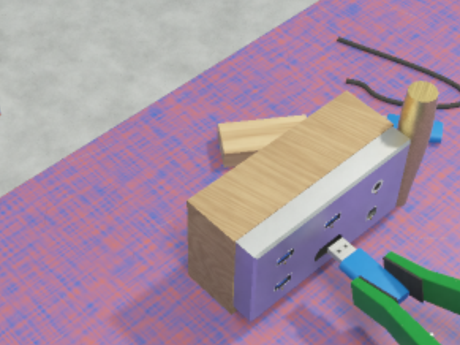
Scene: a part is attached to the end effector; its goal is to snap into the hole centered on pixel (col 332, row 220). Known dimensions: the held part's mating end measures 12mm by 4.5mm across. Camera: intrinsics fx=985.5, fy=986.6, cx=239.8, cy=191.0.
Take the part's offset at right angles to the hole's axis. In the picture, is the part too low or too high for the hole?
It's too low in the picture.
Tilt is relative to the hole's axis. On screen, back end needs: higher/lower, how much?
Higher, 2°
